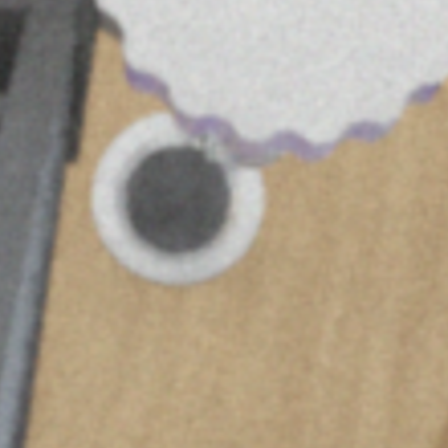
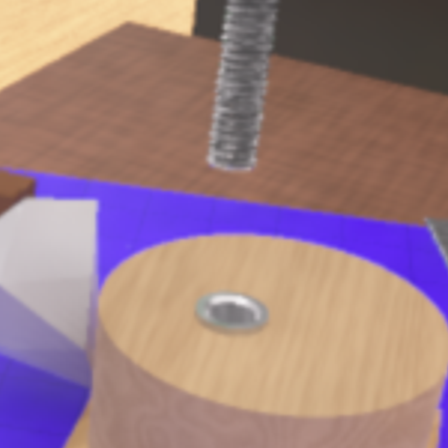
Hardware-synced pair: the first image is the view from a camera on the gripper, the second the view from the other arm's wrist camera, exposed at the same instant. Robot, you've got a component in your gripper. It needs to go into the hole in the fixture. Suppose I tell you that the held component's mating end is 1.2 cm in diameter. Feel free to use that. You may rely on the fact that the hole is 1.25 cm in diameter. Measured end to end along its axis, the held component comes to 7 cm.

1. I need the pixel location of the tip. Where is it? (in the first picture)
(244, 112)
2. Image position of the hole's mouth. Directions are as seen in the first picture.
(178, 196)
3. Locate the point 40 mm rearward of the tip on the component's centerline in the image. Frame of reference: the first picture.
(267, 25)
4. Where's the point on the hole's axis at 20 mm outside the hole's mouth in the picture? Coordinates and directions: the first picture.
(183, 151)
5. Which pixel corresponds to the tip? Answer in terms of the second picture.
(231, 164)
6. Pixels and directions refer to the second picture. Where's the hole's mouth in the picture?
(232, 309)
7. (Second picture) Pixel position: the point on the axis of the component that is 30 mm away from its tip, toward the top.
(248, 36)
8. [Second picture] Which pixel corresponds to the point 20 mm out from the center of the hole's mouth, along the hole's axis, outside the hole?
(242, 240)
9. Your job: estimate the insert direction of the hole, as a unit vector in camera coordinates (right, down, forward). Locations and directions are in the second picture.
[-0.09, 0.80, 0.59]
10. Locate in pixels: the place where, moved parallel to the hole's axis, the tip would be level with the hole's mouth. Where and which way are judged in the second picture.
(211, 306)
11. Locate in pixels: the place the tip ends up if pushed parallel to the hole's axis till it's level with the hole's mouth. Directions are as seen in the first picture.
(225, 204)
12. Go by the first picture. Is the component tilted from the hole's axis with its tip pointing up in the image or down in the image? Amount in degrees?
Up, 5°
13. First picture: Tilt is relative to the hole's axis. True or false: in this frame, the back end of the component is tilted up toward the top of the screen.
False
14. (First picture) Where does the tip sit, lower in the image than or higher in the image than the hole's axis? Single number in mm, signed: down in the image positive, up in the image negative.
0.9
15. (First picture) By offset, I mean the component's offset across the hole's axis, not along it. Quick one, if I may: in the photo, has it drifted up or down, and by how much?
Down, 0.9 mm
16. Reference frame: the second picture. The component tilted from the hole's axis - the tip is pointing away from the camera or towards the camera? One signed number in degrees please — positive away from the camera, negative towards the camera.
-5
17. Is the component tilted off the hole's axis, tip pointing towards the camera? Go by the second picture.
Yes
